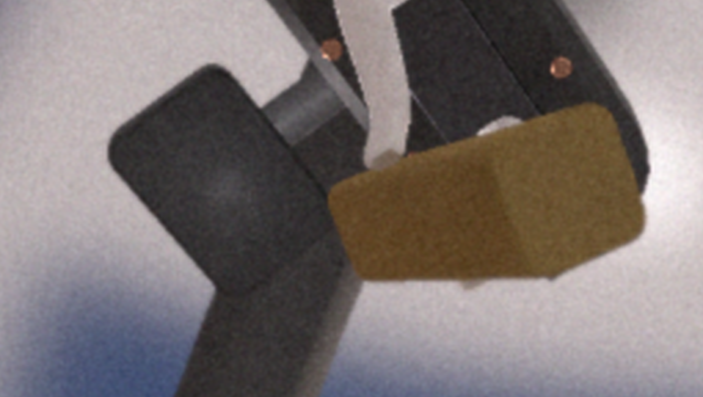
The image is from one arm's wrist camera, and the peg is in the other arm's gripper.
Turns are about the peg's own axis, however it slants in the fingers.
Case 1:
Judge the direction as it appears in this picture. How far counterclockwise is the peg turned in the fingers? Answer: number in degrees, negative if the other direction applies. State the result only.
-19
